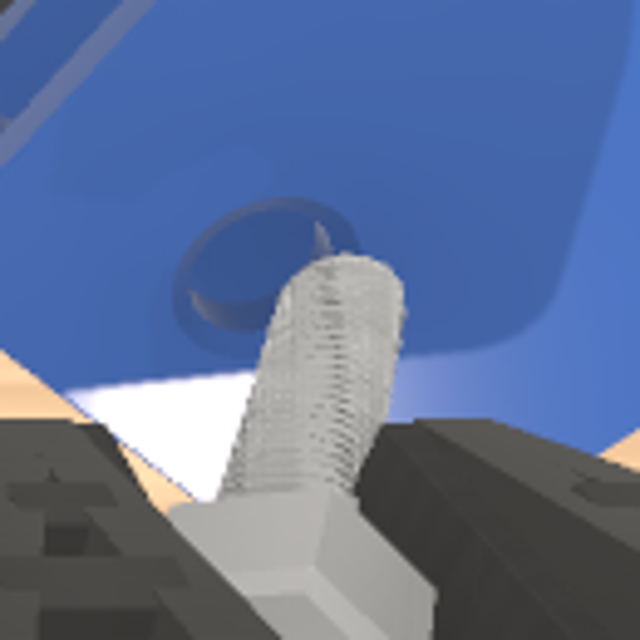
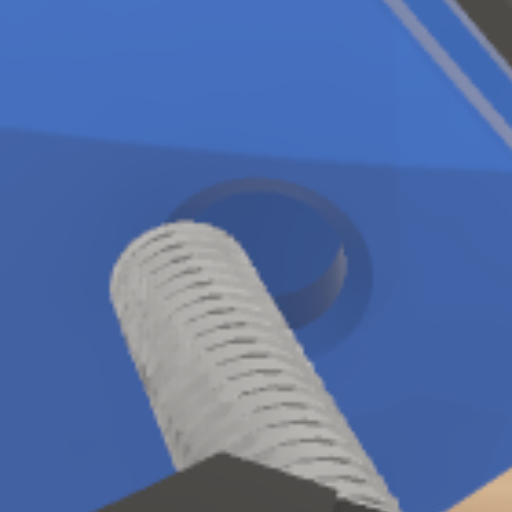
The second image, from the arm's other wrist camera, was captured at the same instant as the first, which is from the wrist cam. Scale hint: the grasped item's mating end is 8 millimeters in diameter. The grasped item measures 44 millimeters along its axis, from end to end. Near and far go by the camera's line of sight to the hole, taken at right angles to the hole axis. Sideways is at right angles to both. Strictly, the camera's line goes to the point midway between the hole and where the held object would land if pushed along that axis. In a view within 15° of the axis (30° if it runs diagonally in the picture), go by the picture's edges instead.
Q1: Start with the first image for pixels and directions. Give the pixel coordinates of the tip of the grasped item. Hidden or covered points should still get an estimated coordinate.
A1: (340, 306)
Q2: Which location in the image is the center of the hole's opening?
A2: (264, 281)
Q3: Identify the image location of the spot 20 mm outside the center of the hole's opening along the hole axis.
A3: (333, 425)
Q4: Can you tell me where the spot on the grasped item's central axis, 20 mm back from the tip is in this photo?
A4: (306, 444)
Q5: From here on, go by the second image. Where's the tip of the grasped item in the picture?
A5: (179, 280)
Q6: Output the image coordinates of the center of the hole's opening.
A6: (261, 276)
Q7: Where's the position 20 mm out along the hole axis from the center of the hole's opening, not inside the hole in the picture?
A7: (254, 489)
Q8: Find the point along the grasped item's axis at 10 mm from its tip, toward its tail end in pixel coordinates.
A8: (231, 389)
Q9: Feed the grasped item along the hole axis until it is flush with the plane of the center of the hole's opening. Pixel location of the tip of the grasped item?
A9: (184, 254)
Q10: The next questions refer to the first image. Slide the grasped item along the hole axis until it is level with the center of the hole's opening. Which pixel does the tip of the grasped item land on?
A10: (329, 286)
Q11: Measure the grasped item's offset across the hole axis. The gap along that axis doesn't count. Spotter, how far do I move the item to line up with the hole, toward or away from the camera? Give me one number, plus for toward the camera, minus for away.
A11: +2.9 mm
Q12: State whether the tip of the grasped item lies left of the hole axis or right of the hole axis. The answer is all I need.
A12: right
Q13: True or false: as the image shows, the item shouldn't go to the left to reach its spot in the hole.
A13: False
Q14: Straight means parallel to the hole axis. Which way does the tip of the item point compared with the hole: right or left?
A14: Right
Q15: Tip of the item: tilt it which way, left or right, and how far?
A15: 15° to the left
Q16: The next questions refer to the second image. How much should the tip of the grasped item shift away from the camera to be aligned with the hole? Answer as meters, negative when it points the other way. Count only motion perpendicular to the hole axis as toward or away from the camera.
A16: +0.0008
